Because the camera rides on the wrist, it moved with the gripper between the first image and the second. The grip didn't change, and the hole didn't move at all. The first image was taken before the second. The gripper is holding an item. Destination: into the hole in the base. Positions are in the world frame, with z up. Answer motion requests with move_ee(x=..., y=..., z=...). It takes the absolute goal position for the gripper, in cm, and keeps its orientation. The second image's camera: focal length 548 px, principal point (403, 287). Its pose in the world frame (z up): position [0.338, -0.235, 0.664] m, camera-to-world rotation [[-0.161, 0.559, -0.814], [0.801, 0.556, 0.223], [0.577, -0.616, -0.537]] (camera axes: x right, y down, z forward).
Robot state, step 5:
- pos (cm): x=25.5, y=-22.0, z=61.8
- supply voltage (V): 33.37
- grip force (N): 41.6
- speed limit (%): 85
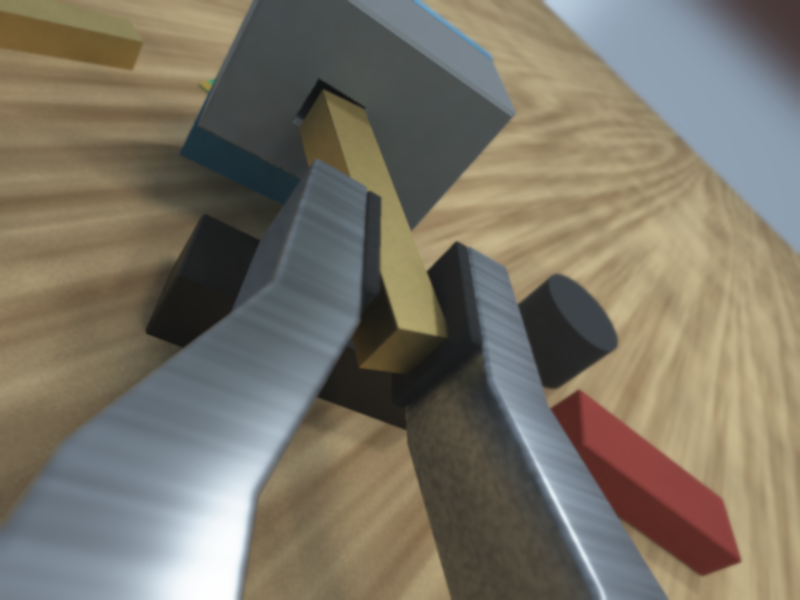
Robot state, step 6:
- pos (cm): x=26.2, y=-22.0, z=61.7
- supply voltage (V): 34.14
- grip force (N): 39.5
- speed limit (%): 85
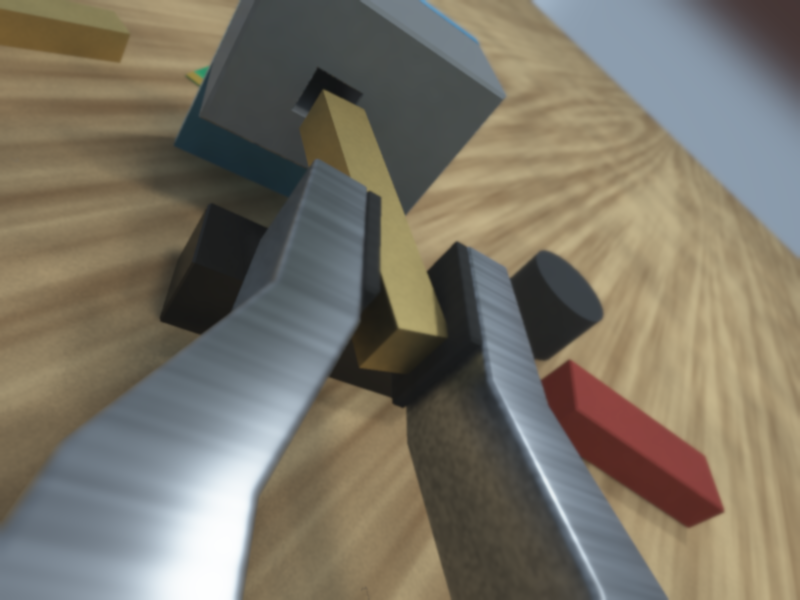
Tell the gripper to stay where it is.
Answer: move_ee(x=26.2, y=-22.0, z=61.7)

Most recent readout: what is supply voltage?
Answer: 34.14 V
